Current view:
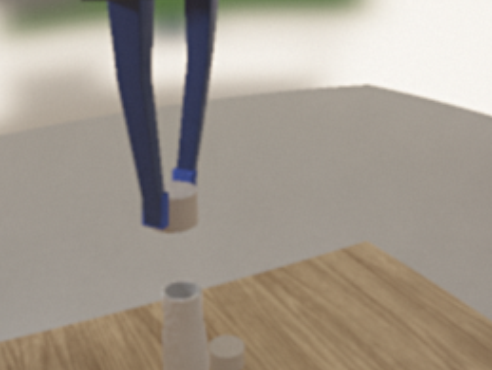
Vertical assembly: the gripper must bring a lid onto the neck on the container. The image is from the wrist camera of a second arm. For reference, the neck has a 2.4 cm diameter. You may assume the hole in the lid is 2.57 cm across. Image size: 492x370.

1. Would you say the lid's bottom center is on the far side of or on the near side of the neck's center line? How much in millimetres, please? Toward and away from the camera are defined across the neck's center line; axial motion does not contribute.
2.0 mm to the near side

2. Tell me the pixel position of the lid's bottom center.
(172, 222)

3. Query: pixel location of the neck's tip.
(181, 289)

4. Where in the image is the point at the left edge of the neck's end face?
(161, 291)

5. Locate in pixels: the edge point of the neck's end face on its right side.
(200, 288)

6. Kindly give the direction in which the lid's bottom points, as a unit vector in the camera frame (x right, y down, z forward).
[0.08, 0.89, 0.44]

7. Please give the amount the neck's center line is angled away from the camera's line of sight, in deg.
58

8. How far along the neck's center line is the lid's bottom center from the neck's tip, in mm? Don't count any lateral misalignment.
45.0 mm

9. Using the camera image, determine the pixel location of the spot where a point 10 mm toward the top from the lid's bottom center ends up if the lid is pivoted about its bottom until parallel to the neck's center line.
(171, 205)

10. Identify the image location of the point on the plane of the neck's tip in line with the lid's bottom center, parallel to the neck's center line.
(177, 292)
